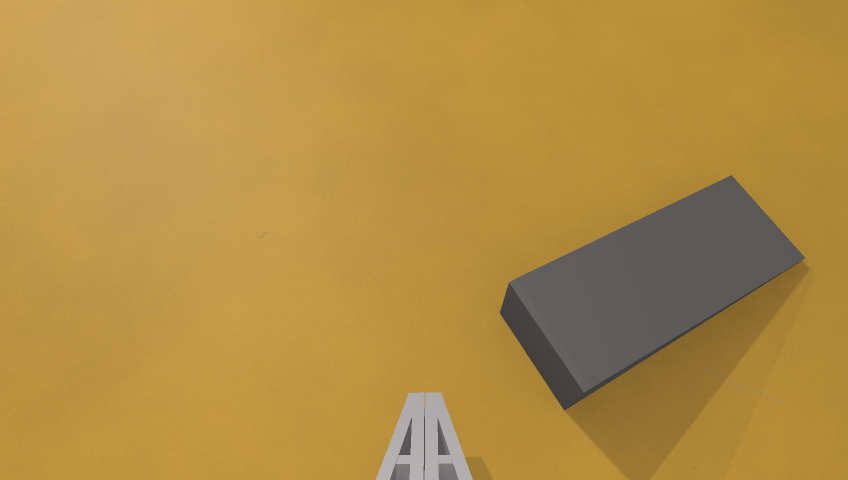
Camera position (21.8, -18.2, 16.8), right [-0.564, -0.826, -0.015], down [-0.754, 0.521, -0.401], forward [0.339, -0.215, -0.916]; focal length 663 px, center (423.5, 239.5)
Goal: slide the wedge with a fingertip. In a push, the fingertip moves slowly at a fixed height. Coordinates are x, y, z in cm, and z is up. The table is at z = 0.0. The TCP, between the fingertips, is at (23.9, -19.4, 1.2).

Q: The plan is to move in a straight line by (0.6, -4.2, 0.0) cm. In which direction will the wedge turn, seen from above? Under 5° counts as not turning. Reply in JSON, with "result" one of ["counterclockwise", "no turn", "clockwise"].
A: {"result": "clockwise"}

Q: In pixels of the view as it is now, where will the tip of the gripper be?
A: (552, 296)

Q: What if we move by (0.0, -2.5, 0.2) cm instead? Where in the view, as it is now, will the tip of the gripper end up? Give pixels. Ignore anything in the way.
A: (512, 353)
